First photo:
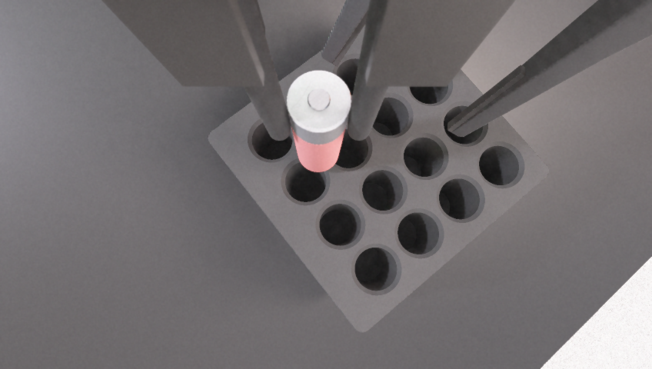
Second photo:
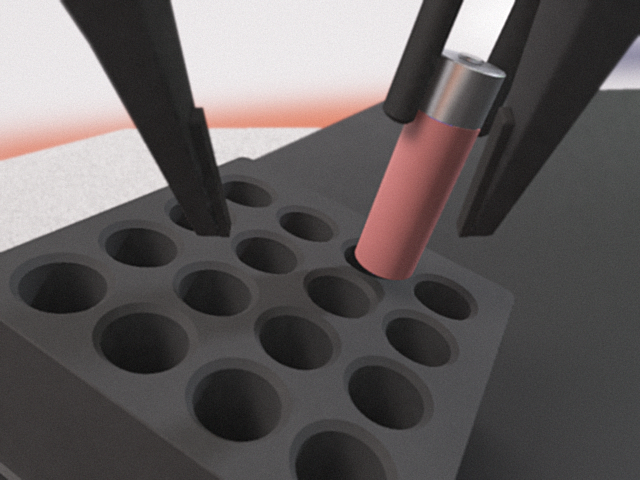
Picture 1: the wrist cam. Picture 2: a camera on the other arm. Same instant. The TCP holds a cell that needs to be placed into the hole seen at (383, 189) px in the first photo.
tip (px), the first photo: [318, 152]
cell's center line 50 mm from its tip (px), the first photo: [318, 120]
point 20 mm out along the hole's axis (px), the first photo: [390, 184]
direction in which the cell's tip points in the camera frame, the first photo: [-0.02, 0.15, 0.99]
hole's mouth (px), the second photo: [268, 250]
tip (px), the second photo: [383, 261]
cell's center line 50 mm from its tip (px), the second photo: [441, 127]
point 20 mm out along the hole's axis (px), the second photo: [282, 201]
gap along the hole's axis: 8.7 mm
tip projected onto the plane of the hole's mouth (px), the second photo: [375, 281]
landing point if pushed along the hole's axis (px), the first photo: [318, 155]
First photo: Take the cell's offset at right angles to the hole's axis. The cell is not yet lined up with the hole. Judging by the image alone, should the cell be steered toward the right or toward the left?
Toward the right
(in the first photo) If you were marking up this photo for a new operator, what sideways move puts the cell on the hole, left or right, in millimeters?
Right, 34.6 mm
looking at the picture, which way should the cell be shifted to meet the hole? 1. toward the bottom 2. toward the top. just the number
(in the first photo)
1
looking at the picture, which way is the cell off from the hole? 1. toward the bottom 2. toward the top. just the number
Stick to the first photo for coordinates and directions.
2
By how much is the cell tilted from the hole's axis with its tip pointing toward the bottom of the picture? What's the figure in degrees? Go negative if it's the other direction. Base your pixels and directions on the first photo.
0
